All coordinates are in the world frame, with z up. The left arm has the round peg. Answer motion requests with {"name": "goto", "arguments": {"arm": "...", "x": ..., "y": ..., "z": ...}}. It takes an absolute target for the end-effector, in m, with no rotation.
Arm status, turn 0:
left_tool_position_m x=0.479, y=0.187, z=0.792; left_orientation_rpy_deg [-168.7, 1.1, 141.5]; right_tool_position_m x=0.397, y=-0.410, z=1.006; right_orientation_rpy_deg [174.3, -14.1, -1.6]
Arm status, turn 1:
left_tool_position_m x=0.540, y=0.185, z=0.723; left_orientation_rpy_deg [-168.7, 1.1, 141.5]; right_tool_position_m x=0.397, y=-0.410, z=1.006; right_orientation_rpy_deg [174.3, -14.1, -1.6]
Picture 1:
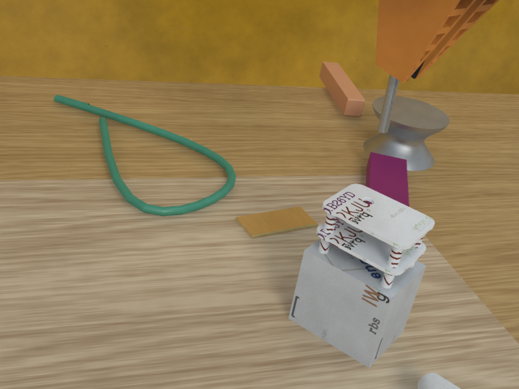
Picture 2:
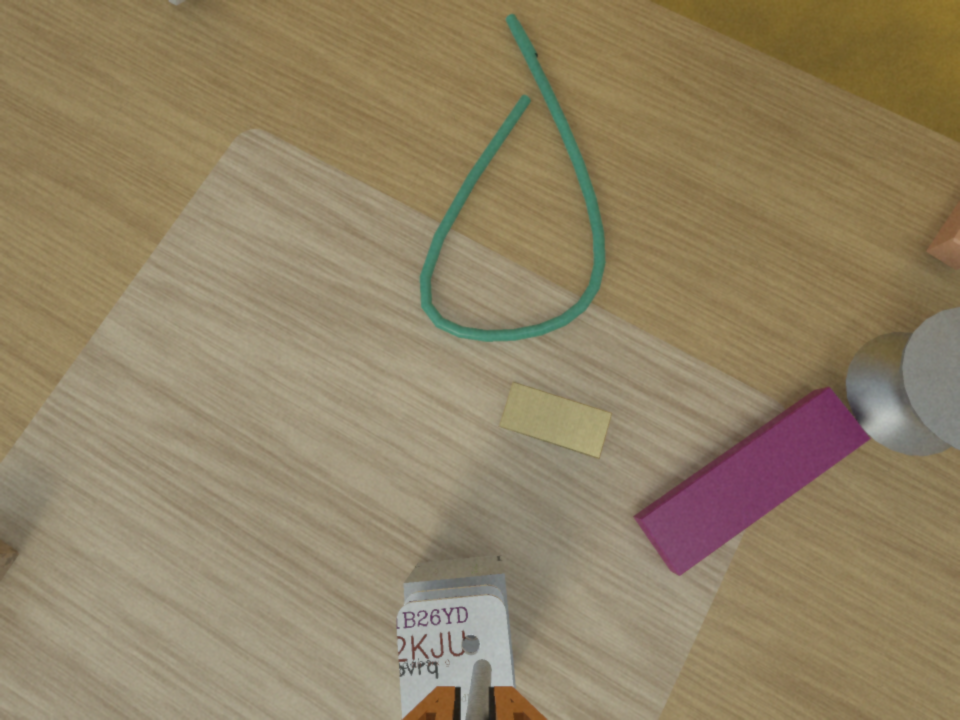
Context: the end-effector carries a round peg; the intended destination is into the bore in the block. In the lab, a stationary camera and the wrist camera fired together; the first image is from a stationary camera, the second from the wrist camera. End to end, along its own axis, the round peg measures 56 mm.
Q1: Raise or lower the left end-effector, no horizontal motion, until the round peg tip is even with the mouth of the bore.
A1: {"name": "goto", "arguments": {"arm": "left", "x": 0.540, "y": 0.185, "z": 0.688}}
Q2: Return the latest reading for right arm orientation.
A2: [174.3, -14.1, -1.6]
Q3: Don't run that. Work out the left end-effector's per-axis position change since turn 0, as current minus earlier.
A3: x=0.061, y=-0.002, z=-0.069
